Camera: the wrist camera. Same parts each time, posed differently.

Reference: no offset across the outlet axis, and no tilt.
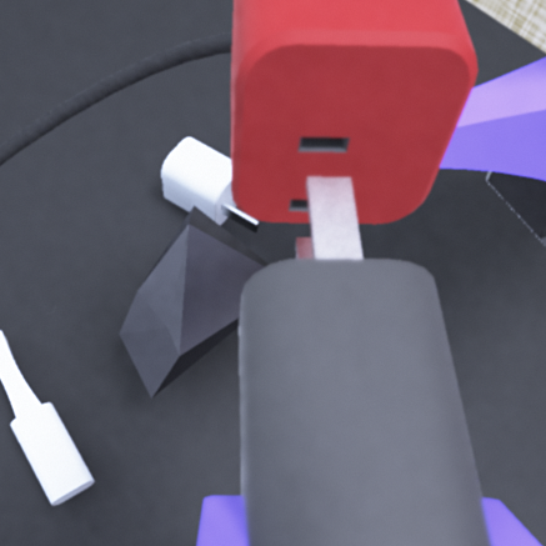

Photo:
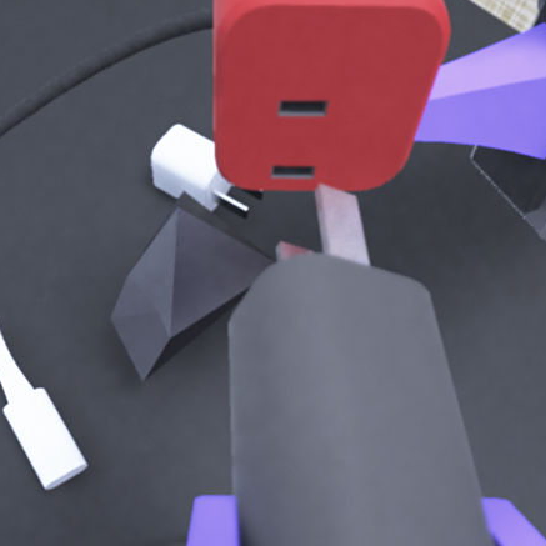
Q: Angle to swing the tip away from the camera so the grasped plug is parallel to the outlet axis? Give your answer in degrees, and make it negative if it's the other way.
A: -2.8
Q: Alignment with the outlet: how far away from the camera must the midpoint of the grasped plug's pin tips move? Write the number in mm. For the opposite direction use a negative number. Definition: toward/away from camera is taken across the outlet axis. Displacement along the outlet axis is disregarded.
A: -4.1
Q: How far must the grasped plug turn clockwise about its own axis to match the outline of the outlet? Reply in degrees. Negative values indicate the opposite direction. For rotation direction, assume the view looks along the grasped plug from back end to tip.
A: -21.7

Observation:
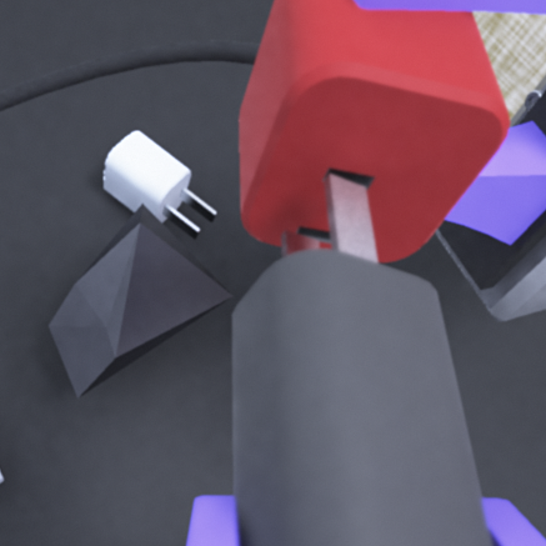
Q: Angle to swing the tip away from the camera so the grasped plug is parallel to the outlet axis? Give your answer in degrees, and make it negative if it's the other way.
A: 0.0
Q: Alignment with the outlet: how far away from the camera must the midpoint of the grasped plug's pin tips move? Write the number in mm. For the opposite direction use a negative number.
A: 2.6
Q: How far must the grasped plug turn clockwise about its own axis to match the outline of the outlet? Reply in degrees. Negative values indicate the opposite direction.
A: -10.9
